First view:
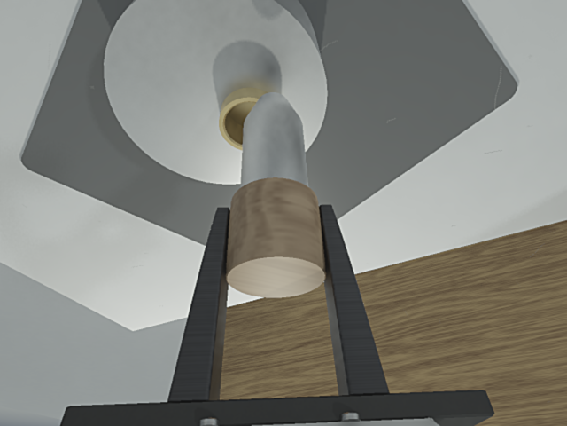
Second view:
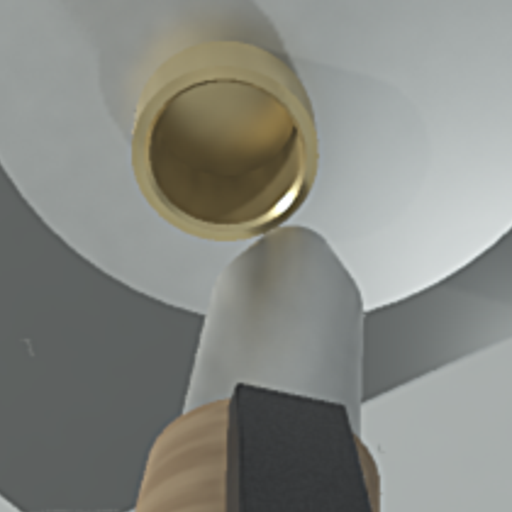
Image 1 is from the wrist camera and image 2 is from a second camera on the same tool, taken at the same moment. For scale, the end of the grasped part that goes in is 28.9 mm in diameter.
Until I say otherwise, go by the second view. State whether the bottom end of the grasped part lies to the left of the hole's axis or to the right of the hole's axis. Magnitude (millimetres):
12.1 mm right

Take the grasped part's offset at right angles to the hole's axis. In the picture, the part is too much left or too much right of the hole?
Too much right

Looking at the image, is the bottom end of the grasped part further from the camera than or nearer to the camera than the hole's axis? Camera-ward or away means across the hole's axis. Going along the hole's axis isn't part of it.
further

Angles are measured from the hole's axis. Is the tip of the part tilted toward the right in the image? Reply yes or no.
yes

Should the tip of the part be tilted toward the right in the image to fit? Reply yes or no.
no

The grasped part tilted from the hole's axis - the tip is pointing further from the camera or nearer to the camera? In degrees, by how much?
2.8° further
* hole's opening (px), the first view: (250, 126)
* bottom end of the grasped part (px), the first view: (272, 106)
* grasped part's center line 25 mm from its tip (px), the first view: (273, 140)
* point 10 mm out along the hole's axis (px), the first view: (250, 136)
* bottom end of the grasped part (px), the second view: (292, 263)
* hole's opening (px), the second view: (225, 160)
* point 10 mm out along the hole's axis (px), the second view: (225, 187)
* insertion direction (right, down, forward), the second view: [-0.03, -0.74, 0.68]
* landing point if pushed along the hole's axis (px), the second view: (290, 238)
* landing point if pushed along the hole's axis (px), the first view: (272, 97)

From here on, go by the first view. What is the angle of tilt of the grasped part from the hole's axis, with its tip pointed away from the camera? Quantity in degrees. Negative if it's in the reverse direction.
-7.5

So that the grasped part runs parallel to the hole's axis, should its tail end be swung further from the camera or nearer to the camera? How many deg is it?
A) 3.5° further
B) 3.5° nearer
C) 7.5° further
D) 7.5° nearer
D
